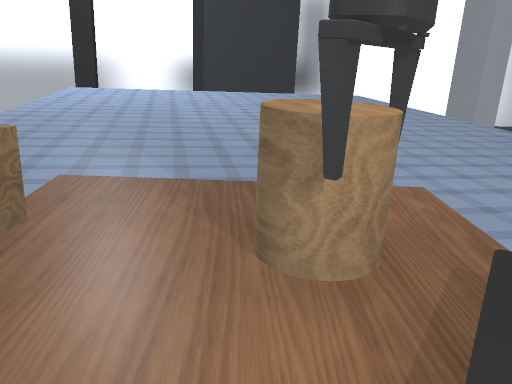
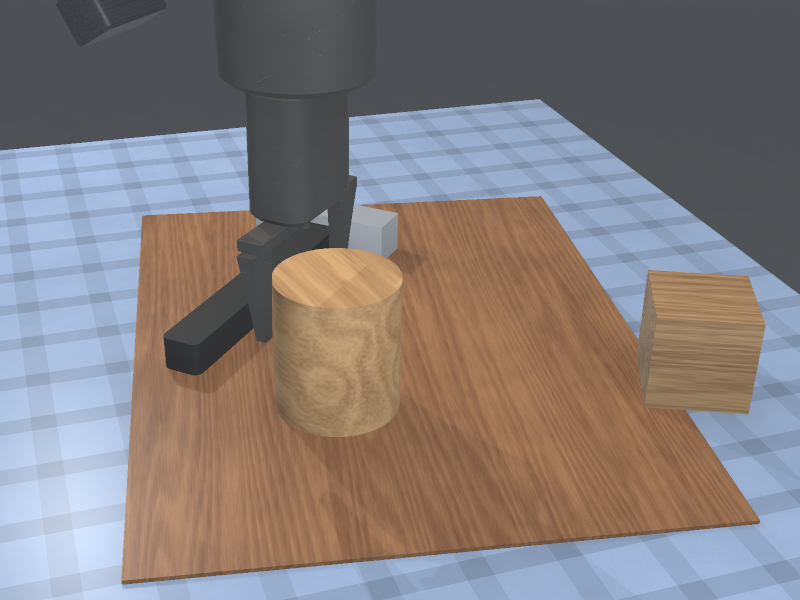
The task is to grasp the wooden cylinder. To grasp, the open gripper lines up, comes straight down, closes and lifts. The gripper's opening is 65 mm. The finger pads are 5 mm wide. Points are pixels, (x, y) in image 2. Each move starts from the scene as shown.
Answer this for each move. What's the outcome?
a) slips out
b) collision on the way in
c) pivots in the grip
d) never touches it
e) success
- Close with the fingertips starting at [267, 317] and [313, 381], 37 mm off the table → a
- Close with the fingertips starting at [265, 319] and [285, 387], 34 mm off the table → a
